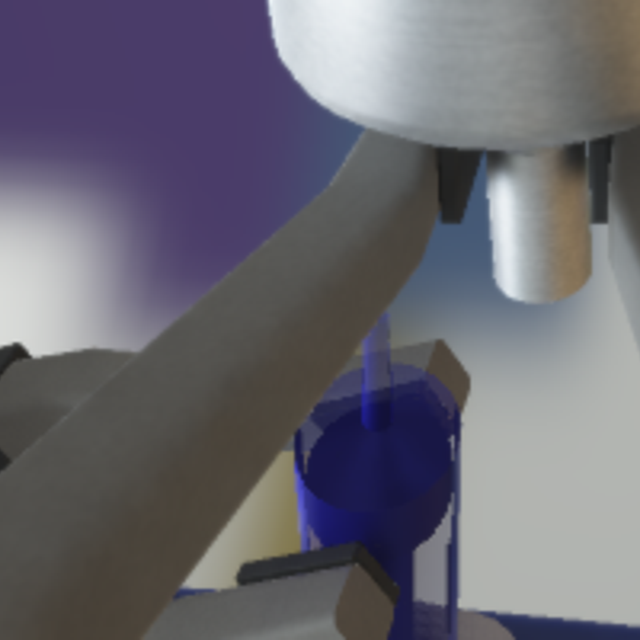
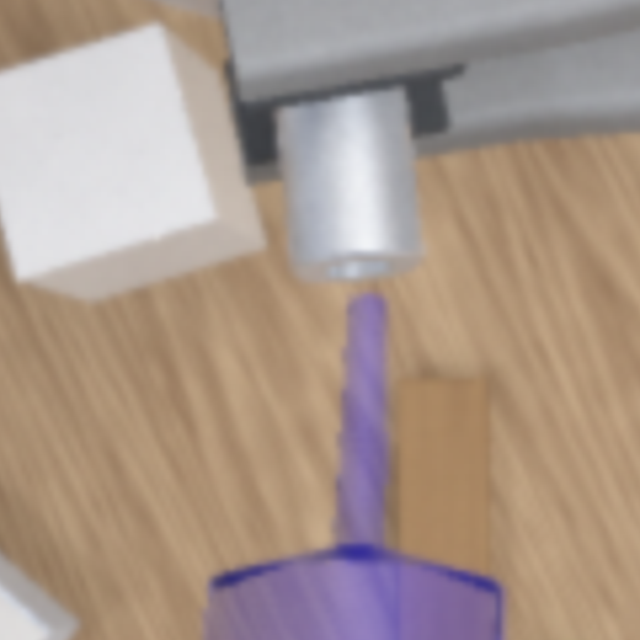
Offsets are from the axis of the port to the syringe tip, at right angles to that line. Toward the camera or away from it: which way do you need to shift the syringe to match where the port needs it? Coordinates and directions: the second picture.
Away
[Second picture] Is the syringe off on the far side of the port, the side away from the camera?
No
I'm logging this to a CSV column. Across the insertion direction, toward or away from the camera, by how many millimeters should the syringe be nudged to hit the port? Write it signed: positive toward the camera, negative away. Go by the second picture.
-22.3
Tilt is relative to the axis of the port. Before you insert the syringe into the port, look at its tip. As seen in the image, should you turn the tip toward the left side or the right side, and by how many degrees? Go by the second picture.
The left side, 8 degrees
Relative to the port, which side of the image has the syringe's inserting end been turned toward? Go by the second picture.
Right
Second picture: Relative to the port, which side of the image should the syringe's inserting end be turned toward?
Left
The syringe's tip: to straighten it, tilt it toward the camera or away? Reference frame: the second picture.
Toward, by 7°.
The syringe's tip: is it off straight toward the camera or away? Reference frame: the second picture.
Away, by 7°.
